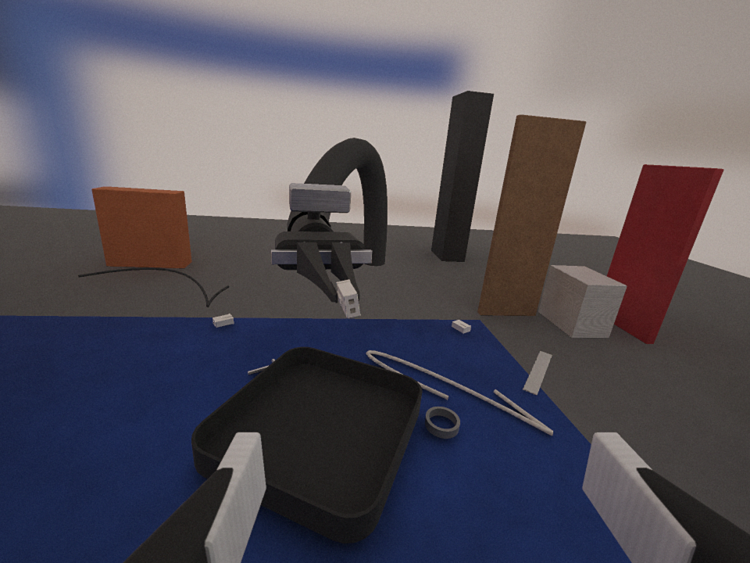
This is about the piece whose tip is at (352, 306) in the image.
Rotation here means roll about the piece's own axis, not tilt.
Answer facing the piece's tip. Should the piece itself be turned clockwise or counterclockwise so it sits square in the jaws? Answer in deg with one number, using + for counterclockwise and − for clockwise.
-11
